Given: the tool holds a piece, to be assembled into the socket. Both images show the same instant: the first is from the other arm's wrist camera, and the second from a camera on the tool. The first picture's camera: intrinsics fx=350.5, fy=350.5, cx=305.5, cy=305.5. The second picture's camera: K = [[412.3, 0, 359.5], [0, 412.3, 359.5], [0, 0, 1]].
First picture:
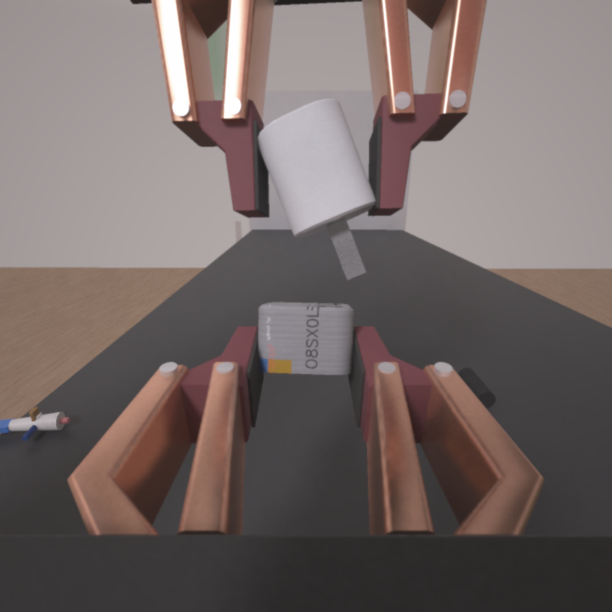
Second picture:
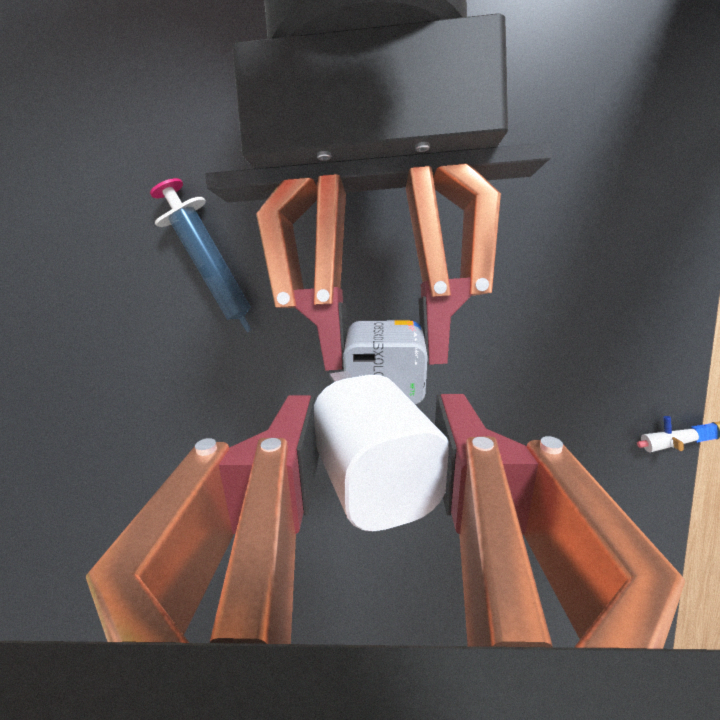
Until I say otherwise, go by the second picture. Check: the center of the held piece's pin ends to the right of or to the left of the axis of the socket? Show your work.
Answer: Tip at [338, 390], socket at [364, 373]
Gap along the axis ≈ 10.1 mm
Pushed straight in, it lands at [341, 375]
Its miss has a component of 22.9 px to the left
Scale that way ≈ 2.73 px/mm
Offset = 22.9 / 2.73 = 8.4 mm
Answer: Left
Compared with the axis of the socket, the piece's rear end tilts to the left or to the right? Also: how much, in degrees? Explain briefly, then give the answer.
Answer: Tip at [338, 390]
50 mm back along its center line: [399, 481]
If it were straight, that would be at [318, 505]
The difference has a component of 77.4 px to the right
At about 4.14 px/mm, that's 77.4 / 4.14 = 18.7 mm
Its rear end leans asin(18.7 / 50) = 22° that way, so its tip points to the left
Answer: 22° right
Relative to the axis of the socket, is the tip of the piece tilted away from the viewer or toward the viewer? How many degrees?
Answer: 9° away
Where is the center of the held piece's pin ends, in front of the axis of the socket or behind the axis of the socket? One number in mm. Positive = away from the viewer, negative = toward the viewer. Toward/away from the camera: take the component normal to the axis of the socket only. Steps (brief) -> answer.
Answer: The second picture: tip at [338, 390], socket at [364, 373]
The first picture: tip at [355, 275], socket at [329, 305]
Let g be the gap along the axis, d the offset away from the second picture's camera, and s the offset to the right in the second picture
s ≈ -8.4 mm
In the second picture it looks 6.7 mm out along the axis: 0.52 g + 0.85 d + 0.05 s = 6.7
In the first picture it looks 10.1 mm out along the axis: 1.0 g + 0.05 d + 0.01 s = 10.1
Solving: g = 10.1 mm, d = 2.2 mm
Answer: 2.2
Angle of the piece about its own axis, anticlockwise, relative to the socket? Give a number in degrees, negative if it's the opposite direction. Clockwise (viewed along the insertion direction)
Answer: -2
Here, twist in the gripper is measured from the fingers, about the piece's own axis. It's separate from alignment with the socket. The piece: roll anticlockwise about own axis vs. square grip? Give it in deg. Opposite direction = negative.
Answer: -1
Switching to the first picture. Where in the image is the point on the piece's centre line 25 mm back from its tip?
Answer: [328, 204]
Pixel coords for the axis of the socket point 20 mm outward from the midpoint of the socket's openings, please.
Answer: [330, 245]
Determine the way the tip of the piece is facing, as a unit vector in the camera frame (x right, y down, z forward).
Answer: [0.37, 0.92, 0.11]
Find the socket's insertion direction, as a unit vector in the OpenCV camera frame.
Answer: [-0.02, 1.00, 0.06]
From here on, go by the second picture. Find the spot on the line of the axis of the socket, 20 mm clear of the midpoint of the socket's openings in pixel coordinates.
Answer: [362, 405]
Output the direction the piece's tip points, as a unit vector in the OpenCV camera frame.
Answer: [-0.34, -0.38, 0.86]
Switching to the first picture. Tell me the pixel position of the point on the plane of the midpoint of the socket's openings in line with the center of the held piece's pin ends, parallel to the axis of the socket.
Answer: [354, 306]
